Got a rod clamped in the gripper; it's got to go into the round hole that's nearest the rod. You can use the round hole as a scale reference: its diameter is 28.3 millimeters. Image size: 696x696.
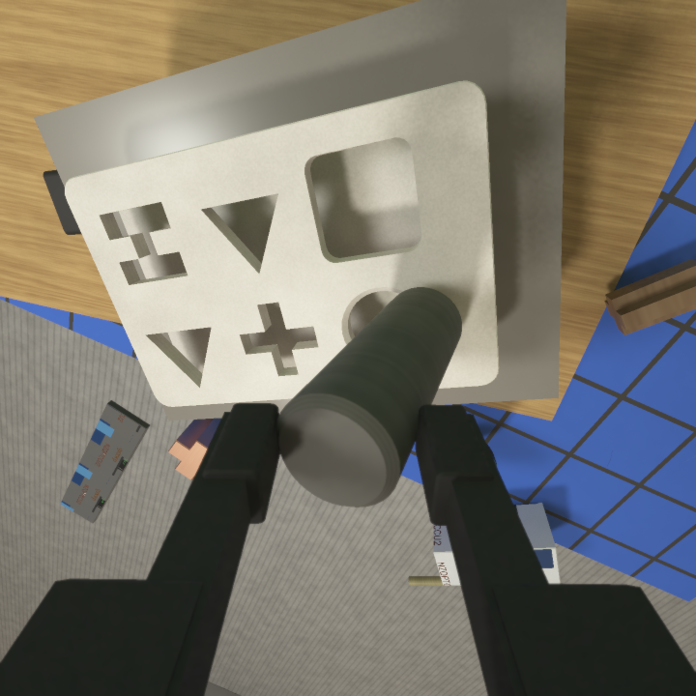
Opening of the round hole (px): [384, 329]
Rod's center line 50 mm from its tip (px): [375, 393]
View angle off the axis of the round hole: 24 degrees
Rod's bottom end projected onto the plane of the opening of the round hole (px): [423, 319]

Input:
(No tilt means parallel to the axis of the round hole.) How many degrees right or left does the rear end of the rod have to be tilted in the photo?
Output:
13° right.

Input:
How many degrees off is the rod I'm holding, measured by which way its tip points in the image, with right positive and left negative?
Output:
13°

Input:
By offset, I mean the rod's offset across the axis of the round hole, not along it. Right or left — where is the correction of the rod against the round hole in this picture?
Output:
Left

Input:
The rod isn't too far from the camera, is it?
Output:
No, it isn't.

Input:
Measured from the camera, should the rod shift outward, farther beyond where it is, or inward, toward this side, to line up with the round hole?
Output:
Outward
